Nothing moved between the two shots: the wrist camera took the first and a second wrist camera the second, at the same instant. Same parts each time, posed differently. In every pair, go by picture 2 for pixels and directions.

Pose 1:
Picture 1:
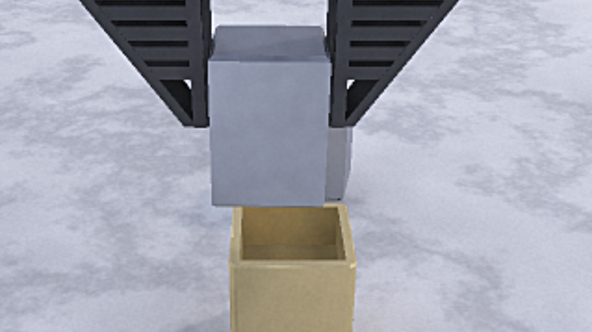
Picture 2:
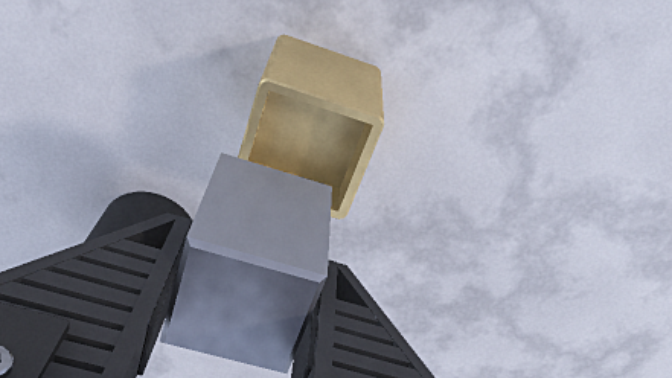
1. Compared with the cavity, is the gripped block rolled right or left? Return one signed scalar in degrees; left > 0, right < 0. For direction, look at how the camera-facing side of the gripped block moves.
0.0
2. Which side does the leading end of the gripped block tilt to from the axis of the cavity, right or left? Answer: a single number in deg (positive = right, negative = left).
-0.8
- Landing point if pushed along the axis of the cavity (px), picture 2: [272, 175]
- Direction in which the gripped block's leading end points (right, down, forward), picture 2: [0.00, -0.51, 0.86]

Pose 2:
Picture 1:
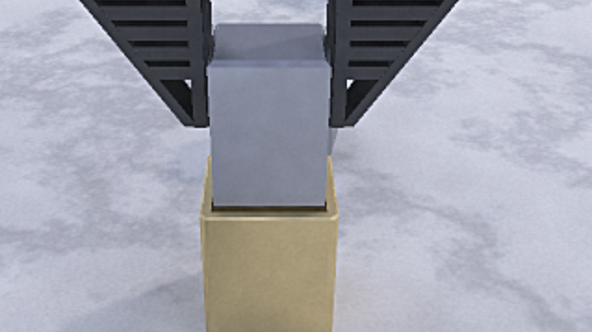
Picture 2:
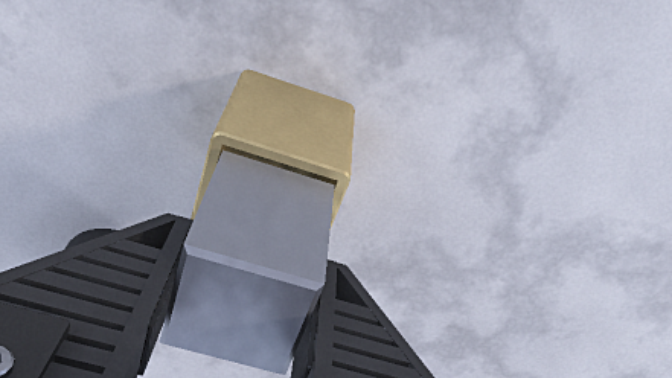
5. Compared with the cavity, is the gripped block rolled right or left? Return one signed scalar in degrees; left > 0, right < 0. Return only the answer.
0.0
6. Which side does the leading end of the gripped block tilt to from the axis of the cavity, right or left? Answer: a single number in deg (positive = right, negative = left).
0.0
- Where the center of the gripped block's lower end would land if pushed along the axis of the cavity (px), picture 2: [265, 209]
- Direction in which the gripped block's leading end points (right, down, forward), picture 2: [0.03, -0.56, 0.83]

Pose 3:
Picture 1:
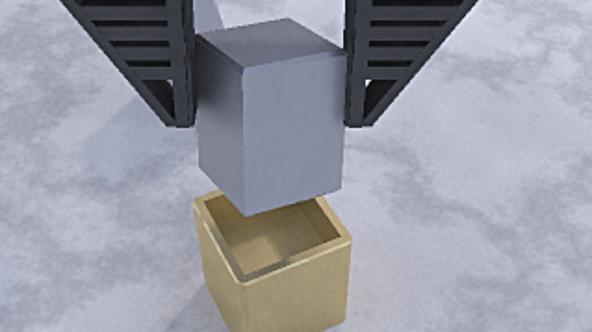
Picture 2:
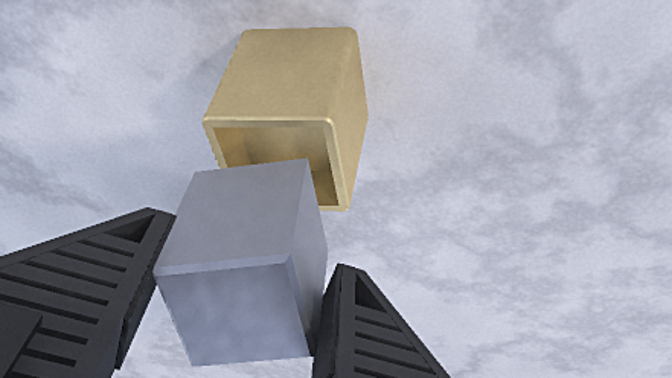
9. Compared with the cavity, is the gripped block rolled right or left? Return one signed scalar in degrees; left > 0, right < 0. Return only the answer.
3.0
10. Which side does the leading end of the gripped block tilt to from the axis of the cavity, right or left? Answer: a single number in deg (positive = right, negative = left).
-1.8
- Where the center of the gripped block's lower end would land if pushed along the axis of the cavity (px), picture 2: [278, 168]
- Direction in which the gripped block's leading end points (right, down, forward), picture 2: [0.03, -0.56, 0.83]

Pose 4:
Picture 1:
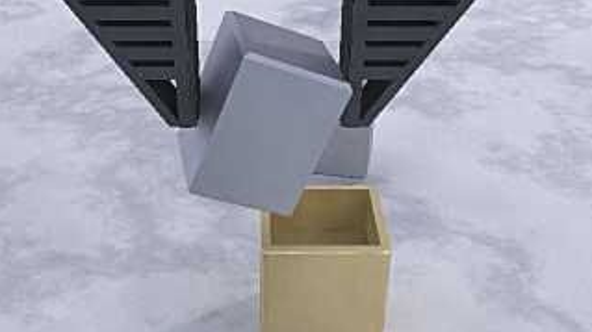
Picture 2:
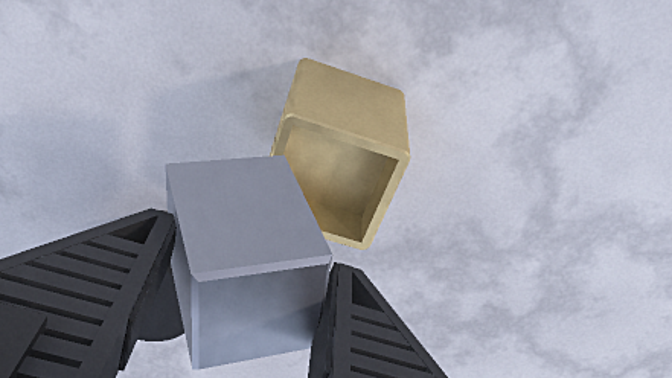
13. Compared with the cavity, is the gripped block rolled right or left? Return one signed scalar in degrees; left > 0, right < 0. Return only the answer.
11.6
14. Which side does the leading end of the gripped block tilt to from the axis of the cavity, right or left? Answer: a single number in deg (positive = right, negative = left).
-22.6
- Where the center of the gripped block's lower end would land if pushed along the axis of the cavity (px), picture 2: [235, 172]
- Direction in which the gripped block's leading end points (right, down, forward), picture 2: [-0.34, -0.61, 0.72]

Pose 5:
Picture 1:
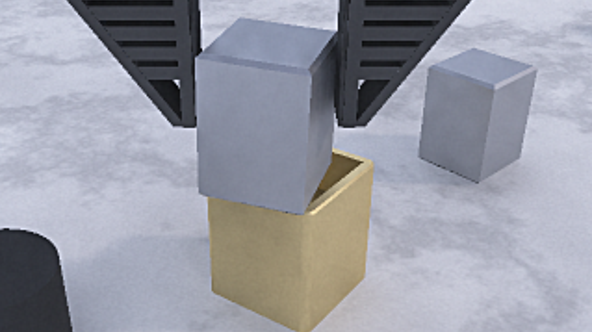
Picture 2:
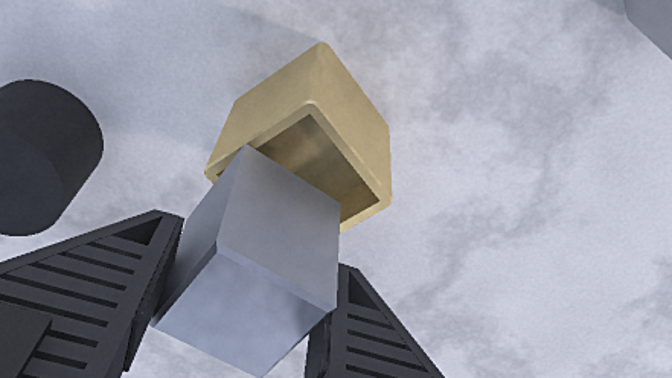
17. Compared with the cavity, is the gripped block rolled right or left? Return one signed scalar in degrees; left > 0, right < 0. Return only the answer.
17.2
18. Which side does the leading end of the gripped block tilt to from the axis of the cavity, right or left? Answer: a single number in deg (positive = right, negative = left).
-1.5
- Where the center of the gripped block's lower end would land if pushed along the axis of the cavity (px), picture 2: [264, 206]
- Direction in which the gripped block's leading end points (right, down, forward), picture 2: [0.01, -0.58, 0.81]

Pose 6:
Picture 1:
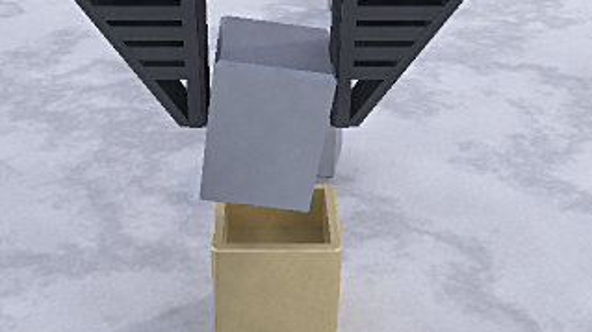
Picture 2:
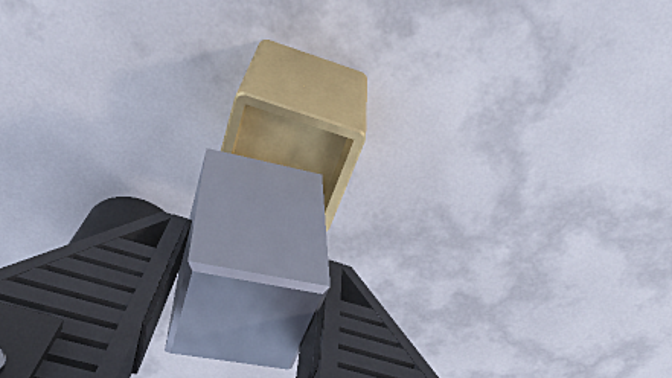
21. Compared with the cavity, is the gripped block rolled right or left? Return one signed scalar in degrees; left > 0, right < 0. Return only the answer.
0.0
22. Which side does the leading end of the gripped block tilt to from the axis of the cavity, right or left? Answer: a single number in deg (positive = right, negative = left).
-7.9
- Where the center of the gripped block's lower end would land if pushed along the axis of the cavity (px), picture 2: [260, 173]
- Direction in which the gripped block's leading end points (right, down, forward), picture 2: [-0.08, -0.65, 0.76]
